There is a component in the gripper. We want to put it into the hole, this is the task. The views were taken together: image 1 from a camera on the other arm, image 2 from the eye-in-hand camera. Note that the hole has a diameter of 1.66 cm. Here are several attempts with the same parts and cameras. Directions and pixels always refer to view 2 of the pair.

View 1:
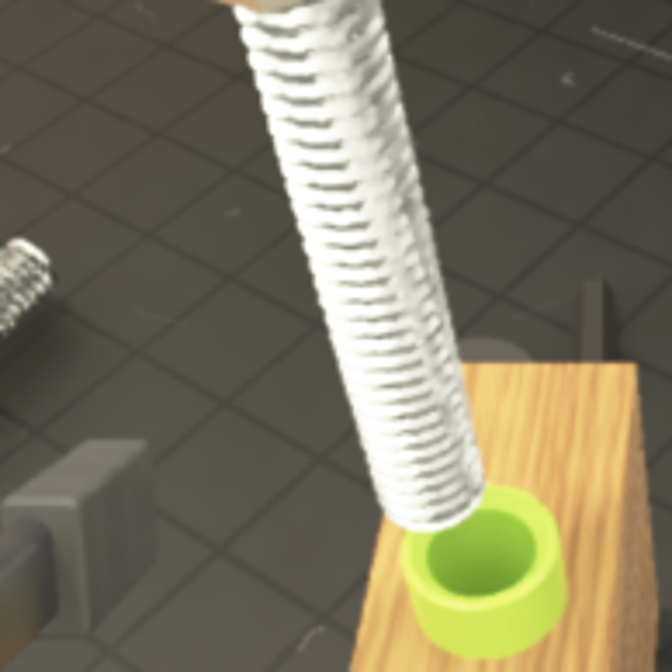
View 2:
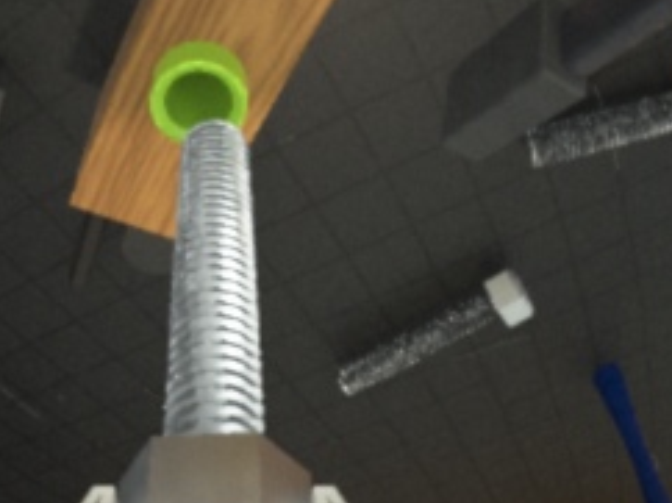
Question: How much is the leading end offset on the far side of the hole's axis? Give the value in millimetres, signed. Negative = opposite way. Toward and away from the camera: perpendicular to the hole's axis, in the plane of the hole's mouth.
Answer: 9
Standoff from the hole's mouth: 3 mm

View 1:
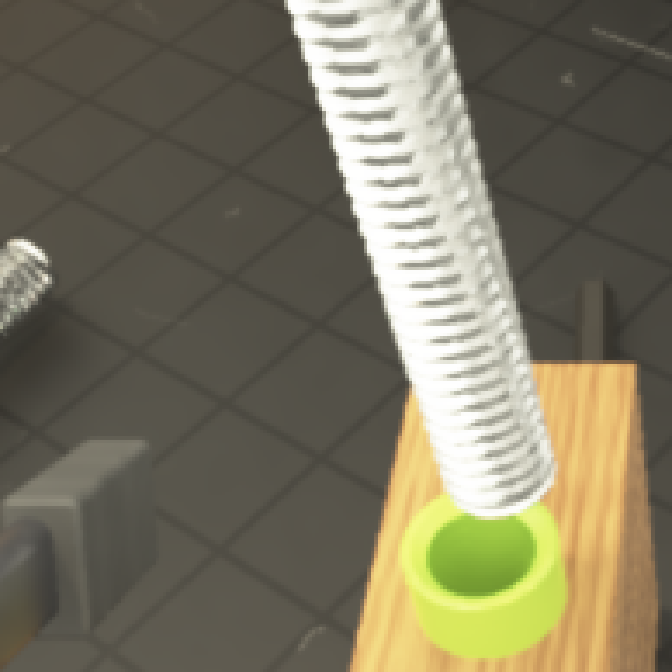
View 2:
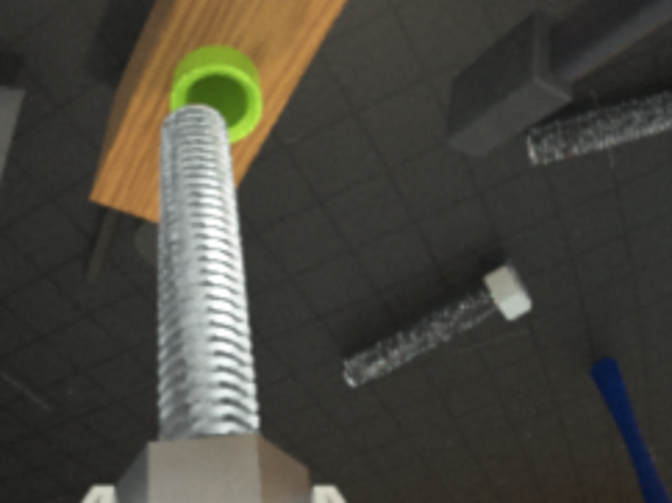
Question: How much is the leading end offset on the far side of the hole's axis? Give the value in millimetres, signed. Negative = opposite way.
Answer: 0
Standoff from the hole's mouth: 12 mm

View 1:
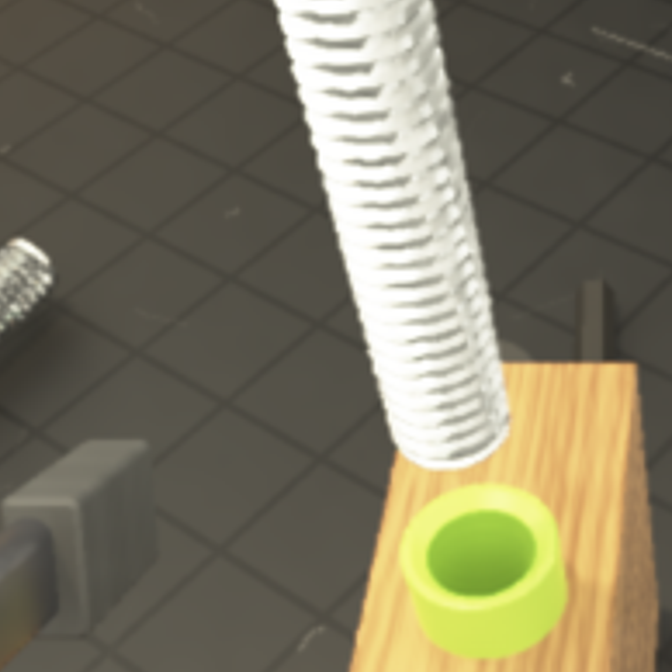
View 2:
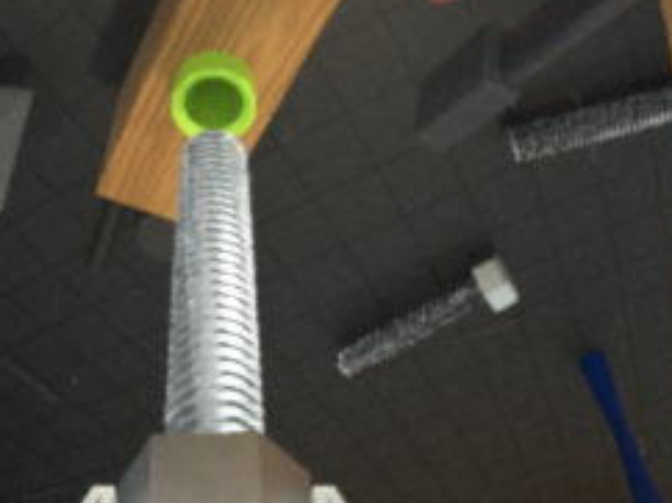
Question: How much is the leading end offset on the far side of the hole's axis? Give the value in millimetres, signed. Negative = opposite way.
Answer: 0
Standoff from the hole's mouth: 25 mm
